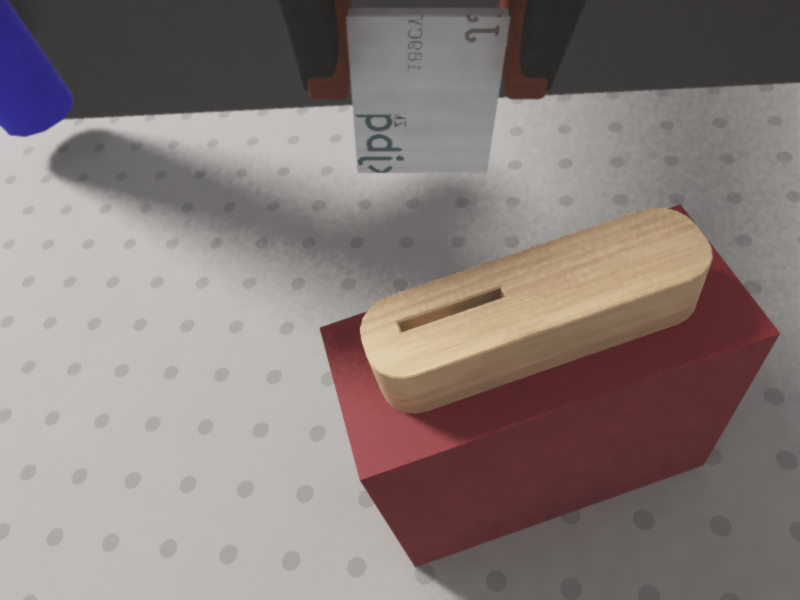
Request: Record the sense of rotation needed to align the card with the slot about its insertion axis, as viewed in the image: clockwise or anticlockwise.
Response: anticlockwise

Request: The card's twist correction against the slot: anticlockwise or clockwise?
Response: The twist correction is anticlockwise.

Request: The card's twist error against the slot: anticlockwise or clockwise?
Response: The twist error is clockwise.

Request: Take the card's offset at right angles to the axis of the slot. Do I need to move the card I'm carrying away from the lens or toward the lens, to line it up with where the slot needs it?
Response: I need to move it toward the lens.

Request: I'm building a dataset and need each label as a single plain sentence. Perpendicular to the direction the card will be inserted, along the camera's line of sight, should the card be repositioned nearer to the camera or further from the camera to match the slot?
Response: It should be repositioned nearer to the camera.

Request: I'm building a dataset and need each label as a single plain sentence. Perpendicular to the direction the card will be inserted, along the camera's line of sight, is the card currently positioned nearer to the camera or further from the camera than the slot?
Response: It is positioned further from the camera.

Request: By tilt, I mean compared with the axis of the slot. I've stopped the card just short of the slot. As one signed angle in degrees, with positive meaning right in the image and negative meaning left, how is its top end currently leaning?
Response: 9°

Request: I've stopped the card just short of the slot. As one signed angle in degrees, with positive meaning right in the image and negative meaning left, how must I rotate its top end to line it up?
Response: -9°

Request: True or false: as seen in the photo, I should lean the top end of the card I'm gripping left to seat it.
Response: True
